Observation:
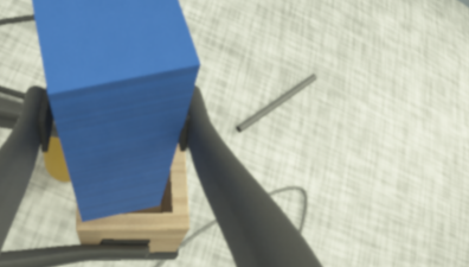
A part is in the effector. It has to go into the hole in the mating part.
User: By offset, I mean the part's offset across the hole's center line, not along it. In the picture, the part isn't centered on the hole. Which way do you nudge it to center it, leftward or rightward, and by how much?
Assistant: Rightward, 7 mm

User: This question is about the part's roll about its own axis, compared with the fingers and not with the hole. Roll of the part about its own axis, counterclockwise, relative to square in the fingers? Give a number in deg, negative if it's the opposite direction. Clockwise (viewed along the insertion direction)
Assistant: 12.2

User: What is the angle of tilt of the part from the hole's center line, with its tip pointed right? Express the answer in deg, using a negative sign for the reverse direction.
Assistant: 0.1

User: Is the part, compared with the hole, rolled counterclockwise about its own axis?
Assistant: Yes

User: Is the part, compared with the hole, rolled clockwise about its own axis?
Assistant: No
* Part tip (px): (112, 177)
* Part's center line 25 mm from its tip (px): (111, 153)
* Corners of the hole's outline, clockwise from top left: (92, 139), (169, 138), (172, 213), (92, 214)
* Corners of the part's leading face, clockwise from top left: (67, 149), (140, 134), (159, 205), (82, 222)
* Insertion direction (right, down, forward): [-0.02, 0.45, 0.89]
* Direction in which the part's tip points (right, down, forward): [-0.02, 0.45, 0.90]
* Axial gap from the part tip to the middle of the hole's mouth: 1 mm
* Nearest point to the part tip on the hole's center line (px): (131, 174)
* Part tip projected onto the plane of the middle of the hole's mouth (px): (112, 177)
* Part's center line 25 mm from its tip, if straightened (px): (111, 153)
